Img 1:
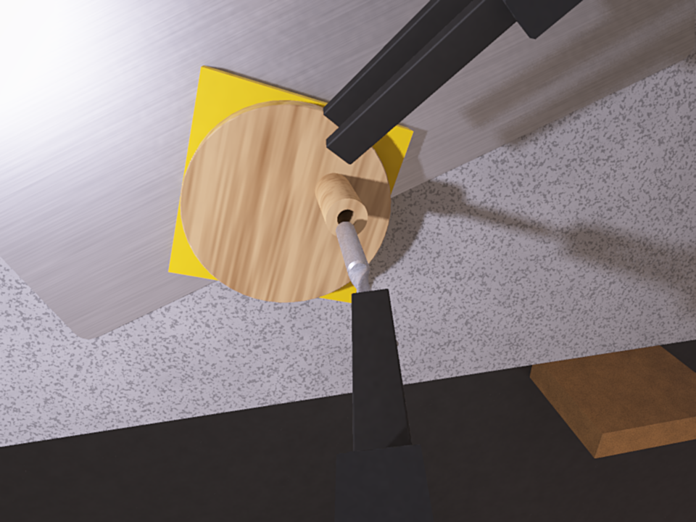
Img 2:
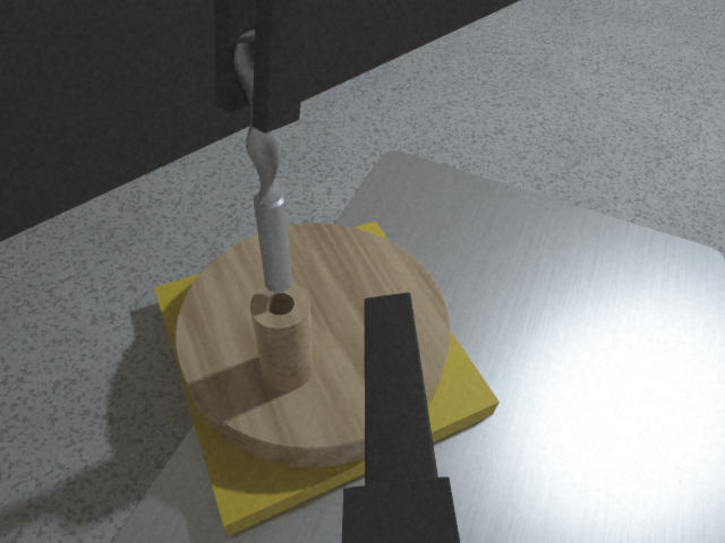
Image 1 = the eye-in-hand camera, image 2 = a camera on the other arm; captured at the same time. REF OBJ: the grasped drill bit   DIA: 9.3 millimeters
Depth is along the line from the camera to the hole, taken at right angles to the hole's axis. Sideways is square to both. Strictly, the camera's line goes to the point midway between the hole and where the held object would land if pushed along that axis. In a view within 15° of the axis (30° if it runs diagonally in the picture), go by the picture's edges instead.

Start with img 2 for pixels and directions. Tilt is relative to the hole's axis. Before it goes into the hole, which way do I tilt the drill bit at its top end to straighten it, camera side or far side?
Camera side
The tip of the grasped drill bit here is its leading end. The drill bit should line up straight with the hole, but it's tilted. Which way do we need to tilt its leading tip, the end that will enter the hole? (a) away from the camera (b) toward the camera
a
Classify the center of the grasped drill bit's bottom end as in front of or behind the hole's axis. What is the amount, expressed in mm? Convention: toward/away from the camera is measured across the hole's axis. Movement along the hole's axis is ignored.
Behind, 3.6 mm
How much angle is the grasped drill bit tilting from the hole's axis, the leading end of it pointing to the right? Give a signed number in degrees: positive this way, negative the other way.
0
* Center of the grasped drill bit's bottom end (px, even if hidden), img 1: [345, 229]
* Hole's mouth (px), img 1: [346, 218]
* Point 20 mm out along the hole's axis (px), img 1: [354, 234]
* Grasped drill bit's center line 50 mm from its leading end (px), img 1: [364, 286]
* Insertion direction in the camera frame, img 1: [-0.18, -0.45, 0.87]
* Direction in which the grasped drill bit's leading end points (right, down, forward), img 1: [-0.15, -0.50, 0.85]
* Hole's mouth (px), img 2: [280, 303]
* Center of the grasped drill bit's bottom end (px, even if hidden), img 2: [278, 284]
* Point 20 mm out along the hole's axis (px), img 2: [276, 266]
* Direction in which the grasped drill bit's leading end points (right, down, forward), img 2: [-0.03, 0.69, 0.72]
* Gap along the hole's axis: 6.5 mm
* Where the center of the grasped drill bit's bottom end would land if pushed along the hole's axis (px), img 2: [279, 295]
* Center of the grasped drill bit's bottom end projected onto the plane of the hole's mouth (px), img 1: [342, 224]
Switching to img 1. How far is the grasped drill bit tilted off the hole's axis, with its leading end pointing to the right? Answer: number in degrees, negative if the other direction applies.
3
